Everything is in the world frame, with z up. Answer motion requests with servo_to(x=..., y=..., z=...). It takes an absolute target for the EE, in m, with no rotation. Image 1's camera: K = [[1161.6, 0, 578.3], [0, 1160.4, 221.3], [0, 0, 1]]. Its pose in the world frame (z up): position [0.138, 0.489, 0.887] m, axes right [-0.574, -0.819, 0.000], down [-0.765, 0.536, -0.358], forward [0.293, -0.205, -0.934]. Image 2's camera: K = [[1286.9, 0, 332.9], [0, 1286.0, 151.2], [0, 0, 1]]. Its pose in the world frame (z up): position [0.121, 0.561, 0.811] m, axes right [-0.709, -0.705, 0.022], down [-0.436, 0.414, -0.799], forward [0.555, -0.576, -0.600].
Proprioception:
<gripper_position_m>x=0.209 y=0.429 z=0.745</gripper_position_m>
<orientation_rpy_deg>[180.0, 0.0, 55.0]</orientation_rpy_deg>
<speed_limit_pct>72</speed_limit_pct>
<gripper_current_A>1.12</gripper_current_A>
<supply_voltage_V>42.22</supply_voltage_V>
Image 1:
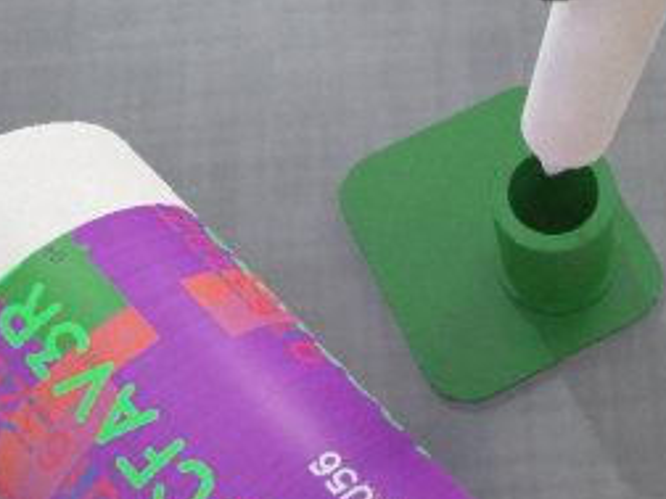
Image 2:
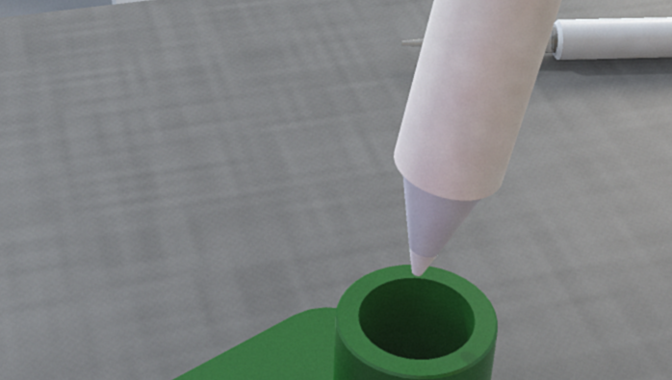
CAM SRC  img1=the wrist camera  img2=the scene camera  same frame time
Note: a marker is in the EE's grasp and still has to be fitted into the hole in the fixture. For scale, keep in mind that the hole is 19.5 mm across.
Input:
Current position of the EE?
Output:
x=0.209 y=0.429 z=0.745
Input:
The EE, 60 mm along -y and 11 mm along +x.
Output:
servo_to(x=0.220, y=0.369, z=0.745)
